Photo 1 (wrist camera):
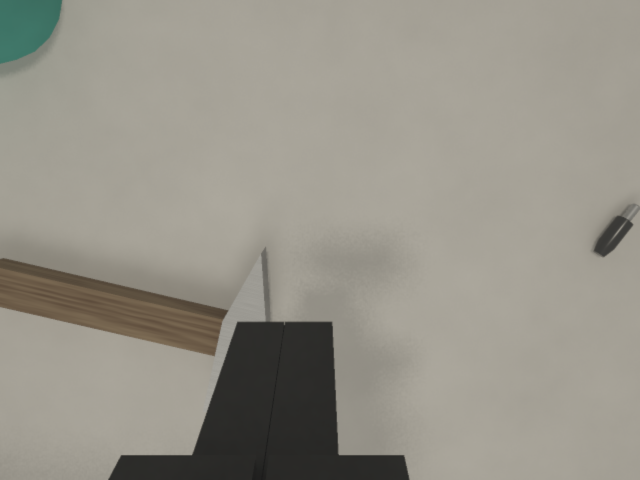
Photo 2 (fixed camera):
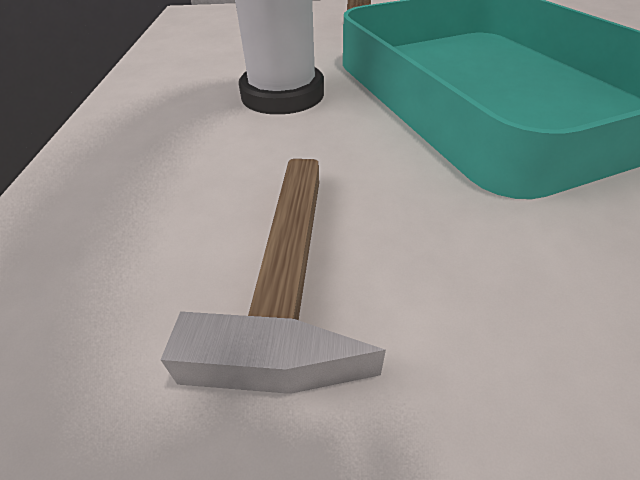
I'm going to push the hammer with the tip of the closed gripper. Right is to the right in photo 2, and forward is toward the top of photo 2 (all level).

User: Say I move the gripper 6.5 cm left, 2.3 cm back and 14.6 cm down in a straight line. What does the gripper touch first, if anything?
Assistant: Nothing
